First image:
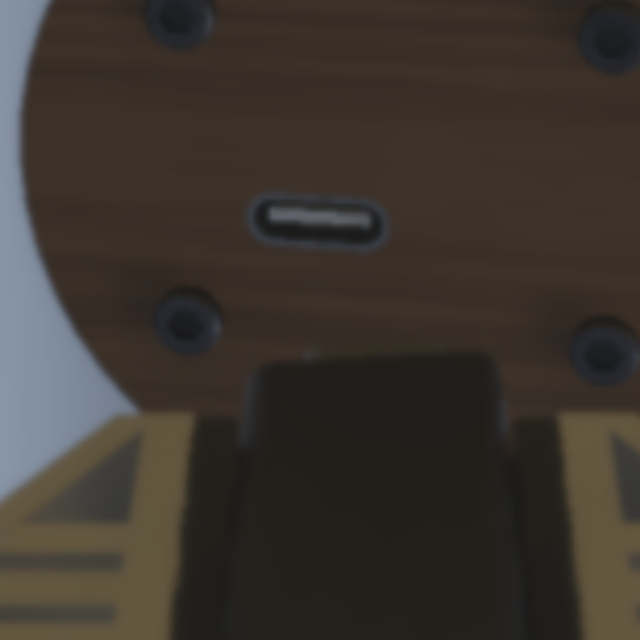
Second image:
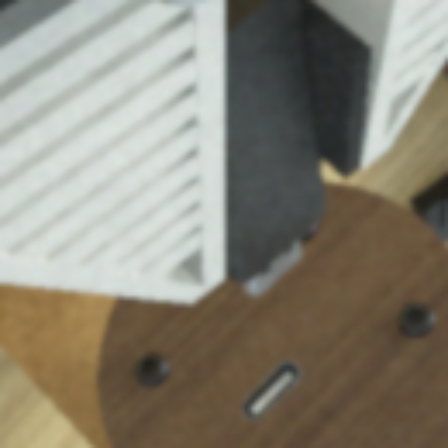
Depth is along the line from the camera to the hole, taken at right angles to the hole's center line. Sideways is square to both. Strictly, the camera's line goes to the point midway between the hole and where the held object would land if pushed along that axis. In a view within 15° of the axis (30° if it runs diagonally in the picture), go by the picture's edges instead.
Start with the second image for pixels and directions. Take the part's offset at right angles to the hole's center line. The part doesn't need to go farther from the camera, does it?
No, it doesn't.
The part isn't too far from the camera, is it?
Yes, it is.
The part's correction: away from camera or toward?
Toward the camera.
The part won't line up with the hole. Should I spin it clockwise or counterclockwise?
Spin it 4° clockwise.
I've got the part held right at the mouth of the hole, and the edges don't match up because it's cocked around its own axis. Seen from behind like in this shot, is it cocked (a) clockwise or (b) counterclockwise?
b
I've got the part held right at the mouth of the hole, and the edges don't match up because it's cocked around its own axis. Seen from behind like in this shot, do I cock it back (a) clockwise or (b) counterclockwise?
a
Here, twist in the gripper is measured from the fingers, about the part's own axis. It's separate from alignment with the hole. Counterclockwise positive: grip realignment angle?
-4°
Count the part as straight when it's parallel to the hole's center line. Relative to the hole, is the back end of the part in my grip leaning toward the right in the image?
Yes
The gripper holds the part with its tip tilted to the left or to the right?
The tip is tilted to the left.
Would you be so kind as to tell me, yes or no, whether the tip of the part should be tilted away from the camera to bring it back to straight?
Yes
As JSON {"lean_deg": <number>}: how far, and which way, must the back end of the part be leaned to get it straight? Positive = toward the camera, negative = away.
{"lean_deg": 4}
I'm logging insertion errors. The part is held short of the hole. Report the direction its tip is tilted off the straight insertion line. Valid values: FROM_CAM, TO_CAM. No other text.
TO_CAM
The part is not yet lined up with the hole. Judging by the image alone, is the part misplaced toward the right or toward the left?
Toward the right
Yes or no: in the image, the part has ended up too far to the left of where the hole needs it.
No
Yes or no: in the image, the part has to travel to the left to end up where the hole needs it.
Yes
